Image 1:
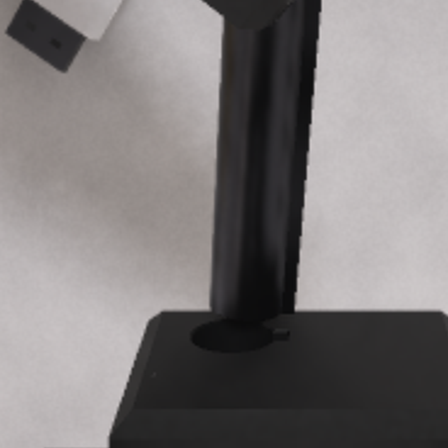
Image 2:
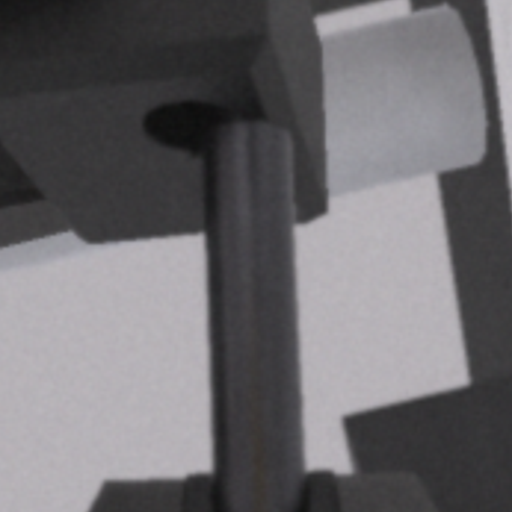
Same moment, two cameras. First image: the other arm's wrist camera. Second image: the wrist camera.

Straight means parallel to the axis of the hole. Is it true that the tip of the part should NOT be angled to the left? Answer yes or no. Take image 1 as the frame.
yes
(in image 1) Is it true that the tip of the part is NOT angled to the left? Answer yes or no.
no
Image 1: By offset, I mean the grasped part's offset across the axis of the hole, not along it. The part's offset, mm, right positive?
1 mm
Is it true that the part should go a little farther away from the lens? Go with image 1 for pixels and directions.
No
